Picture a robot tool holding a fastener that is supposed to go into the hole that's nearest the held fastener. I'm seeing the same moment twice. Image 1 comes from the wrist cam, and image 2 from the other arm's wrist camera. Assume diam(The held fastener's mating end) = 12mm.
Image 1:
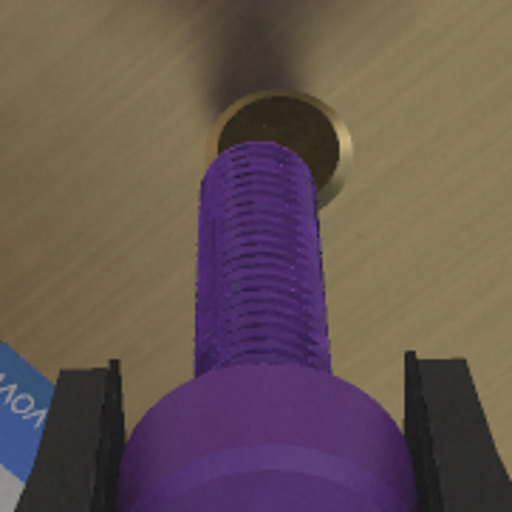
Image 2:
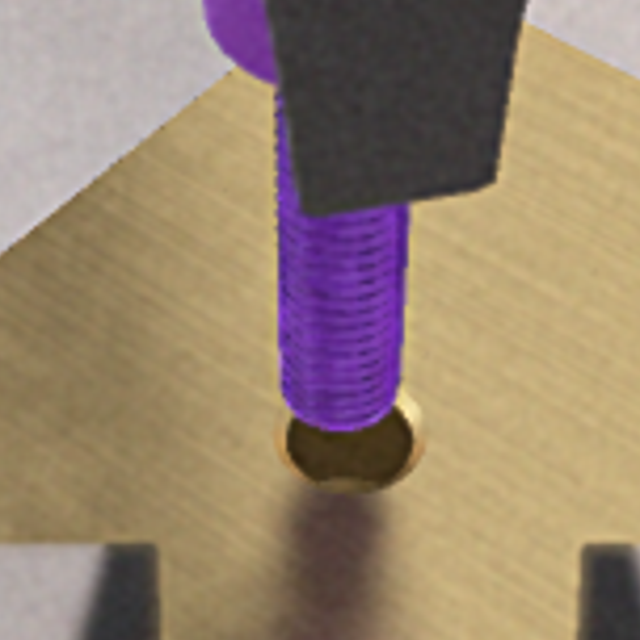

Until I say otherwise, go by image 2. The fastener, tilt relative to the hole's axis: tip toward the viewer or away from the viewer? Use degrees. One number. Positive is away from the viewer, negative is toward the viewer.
0
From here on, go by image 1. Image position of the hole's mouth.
(278, 156)
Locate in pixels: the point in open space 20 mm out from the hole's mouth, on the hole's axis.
(283, 251)
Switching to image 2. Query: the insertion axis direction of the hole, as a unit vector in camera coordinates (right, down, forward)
[-0.02, 0.63, 0.78]
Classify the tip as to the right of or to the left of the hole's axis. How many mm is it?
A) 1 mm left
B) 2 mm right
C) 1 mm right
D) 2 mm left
A
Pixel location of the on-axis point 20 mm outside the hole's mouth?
(353, 302)
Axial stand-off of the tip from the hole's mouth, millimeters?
11 mm
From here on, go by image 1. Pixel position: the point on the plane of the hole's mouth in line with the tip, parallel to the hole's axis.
(256, 143)
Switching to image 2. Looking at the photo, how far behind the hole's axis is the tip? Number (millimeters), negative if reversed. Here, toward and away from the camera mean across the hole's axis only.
-3
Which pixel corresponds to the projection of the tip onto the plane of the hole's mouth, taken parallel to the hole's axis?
(338, 452)
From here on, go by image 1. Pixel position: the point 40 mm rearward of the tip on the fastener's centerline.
(264, 425)
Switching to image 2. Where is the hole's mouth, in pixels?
(349, 432)
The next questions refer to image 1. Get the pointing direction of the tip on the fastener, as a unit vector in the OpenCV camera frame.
[-0.01, -0.52, 0.85]
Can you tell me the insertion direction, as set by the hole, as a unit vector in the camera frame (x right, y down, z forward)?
[-0.01, -0.52, 0.85]
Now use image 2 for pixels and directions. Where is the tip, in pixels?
(339, 386)
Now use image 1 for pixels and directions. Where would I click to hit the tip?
(257, 190)
